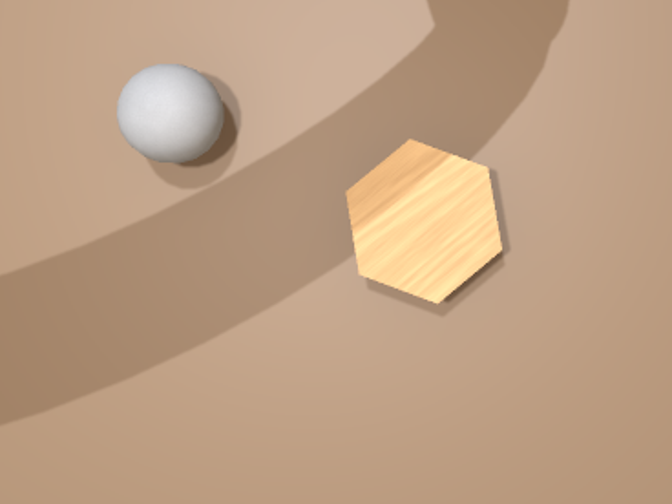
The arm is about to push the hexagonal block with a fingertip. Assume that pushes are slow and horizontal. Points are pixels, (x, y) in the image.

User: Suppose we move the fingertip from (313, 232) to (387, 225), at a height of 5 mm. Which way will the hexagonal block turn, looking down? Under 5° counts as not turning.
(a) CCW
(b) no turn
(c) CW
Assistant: b
